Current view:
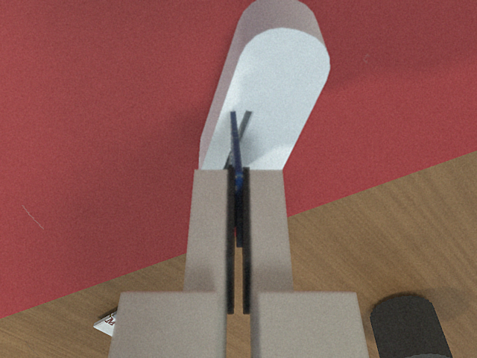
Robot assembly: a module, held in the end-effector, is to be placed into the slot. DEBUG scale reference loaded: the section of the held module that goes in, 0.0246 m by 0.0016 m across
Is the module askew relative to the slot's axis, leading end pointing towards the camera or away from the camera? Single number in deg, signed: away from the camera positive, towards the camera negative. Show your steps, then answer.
If it were straight, the module would be seen about 38° from end-on
It's seen about 32° from end-on
Its tail end leans 38 - 32 = 6° towards the camera, so its leading end points away from the camera
=> +6
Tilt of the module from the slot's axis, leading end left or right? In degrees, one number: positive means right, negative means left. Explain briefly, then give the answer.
Leading end at (233, 147)
30 mm back along its center line: (239, 210)
If it were straight, that would be at (234, 219)
The difference has a component of 4.6 px right
At about 3.94 px/mm, that's 4.6 / 3.94 = 1.2 mm
Its tail end leans asin(1.2 / 30) = 2° that way, so its leading end points left
=> -2
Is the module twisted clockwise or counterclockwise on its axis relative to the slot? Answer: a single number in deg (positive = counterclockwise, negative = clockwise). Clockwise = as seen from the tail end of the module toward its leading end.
+18
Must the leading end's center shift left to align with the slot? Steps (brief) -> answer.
Leading end at (233, 147), slot at (236, 144)
Gap along the axis ≈ 2.5 mm
Pushed straight in, it lands at (233, 142)
Its miss has a component of 3.0 px left
Scale that way ≈ 3.25 px/mm
Offset = 3.0 / 3.25 = 0.9 mm
=> No
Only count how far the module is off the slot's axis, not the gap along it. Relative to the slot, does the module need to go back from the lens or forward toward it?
Back from the lens, 0.9 mm.
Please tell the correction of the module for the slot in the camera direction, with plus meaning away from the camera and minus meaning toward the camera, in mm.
+0.9 mm
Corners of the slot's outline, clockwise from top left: (245, 111), (252, 112), (227, 174), (222, 172)
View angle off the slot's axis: 38°
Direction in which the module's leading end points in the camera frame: [-0.06, -0.59, 0.81]
